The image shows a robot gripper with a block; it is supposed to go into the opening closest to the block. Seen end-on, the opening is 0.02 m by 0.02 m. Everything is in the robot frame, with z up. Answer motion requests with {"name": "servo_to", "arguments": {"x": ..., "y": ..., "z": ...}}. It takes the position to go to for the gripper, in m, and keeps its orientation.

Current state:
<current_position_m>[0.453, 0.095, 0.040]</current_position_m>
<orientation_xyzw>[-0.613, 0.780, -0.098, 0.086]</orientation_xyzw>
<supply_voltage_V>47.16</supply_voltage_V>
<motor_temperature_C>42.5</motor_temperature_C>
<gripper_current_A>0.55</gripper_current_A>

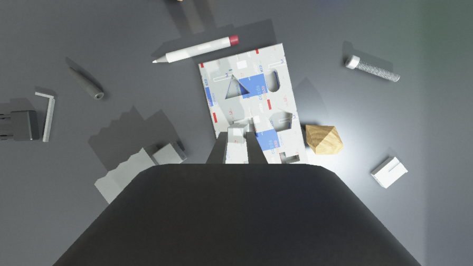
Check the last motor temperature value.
42.5 C

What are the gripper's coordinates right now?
[0.453, 0.095, 0.040]
